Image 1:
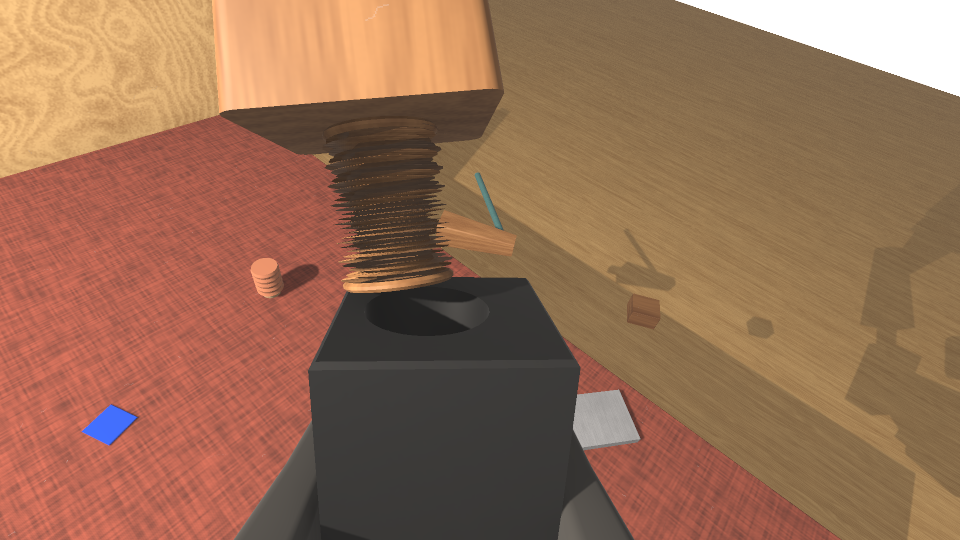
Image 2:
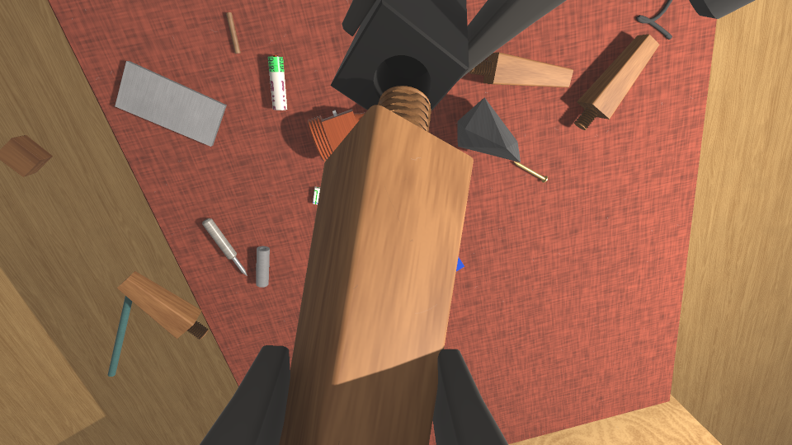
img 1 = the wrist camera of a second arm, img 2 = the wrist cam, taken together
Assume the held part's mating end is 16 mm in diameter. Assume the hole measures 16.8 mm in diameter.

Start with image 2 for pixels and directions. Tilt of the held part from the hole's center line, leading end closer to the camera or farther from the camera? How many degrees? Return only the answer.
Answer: 14.4° closer
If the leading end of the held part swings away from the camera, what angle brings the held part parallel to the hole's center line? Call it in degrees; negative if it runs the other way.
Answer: 14.4
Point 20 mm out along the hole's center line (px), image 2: [393, 121]
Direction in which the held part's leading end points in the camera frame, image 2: [0.13, -0.87, 0.48]
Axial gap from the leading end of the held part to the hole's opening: 2 mm
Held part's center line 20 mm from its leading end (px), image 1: [381, 139]
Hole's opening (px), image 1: [427, 308]
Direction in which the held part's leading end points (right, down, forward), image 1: [0.10, 0.99, 0.11]
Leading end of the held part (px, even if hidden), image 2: [404, 105]
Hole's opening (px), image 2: [402, 84]
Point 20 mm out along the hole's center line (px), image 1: [429, 157]
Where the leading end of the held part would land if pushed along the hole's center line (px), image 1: [400, 297]
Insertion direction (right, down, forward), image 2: [0.12, -0.72, 0.68]
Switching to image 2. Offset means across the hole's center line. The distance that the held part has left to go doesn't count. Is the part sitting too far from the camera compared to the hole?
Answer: Yes
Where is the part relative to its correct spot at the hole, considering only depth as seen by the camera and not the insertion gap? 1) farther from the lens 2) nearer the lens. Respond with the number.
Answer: 1
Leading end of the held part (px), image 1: [400, 283]
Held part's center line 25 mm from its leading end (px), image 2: [393, 173]
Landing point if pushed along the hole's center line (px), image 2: [405, 102]
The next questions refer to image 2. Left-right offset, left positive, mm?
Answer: -2 mm
